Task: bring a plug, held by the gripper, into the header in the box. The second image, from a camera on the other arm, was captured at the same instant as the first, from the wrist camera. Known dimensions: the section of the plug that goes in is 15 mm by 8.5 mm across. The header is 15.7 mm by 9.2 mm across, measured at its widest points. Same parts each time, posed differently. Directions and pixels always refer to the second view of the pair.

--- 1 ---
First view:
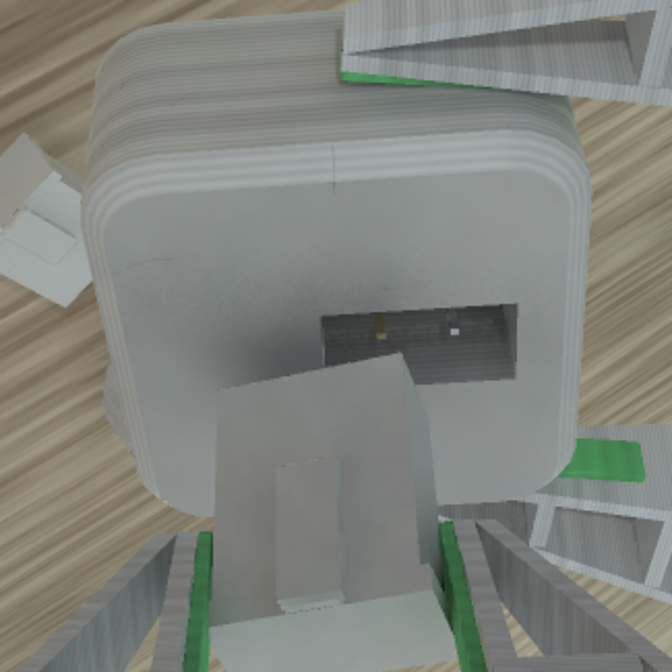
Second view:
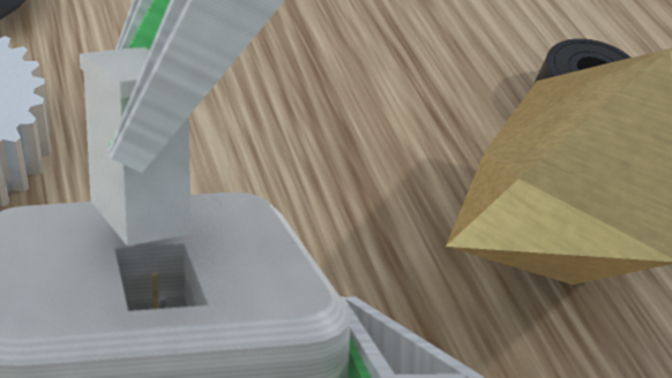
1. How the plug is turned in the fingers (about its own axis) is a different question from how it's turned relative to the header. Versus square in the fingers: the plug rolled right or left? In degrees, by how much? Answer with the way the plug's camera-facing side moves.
Right, 15°

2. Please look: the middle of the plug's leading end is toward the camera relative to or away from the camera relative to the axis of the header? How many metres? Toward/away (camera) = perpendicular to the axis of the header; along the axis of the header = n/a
Away, 0.008 m

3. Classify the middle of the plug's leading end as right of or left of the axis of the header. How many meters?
Left, 0.002 m

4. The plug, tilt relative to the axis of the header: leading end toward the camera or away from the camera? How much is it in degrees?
Toward, 1°

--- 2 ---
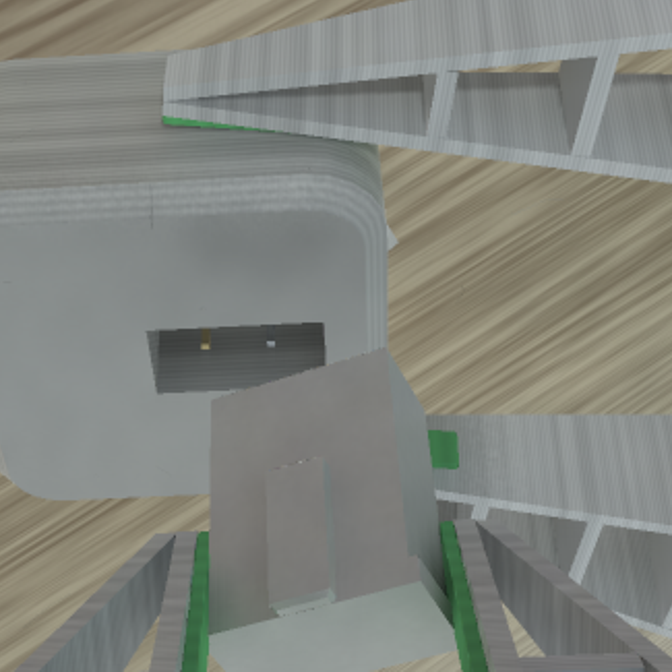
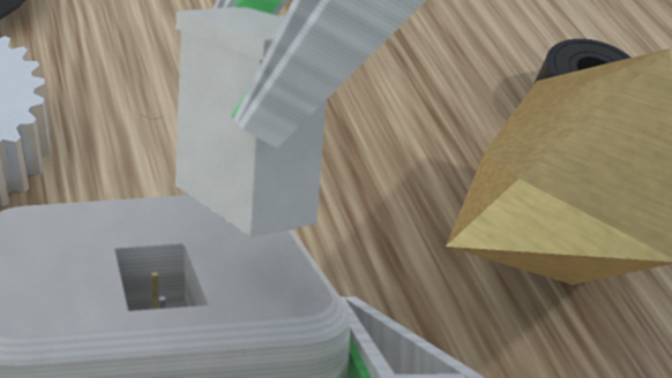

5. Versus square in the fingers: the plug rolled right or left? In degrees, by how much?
Right, 21°

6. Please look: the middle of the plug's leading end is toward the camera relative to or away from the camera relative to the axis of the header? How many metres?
Toward, 0.005 m

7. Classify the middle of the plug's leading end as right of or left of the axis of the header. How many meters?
Right, 0.010 m

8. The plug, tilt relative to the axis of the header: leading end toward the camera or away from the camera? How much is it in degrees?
Toward, 1°

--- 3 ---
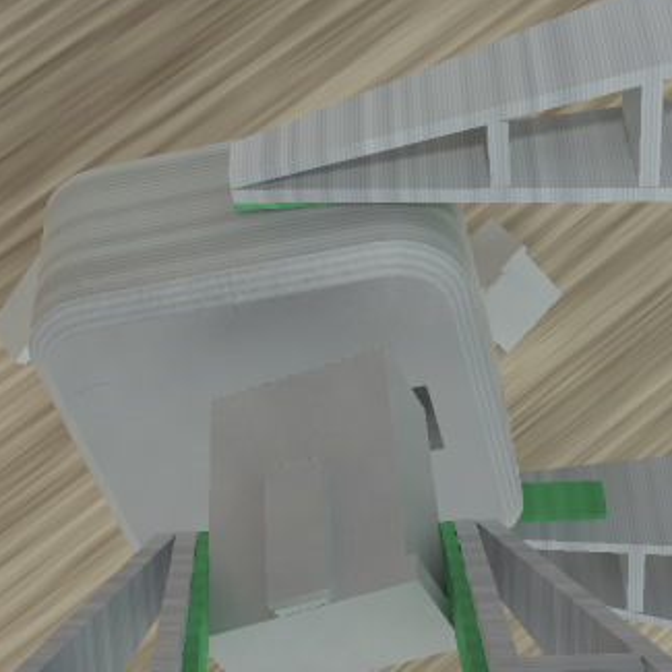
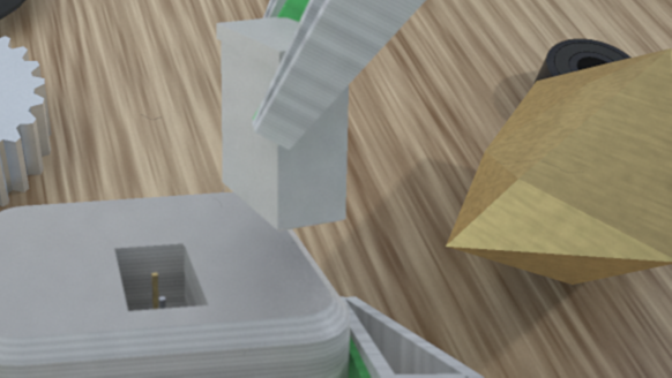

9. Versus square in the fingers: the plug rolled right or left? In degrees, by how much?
Right, 22°

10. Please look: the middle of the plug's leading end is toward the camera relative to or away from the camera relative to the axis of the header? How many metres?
Away, 0.003 m

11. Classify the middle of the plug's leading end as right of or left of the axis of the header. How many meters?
Right, 0.015 m

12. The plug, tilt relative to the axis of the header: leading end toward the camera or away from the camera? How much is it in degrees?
0°
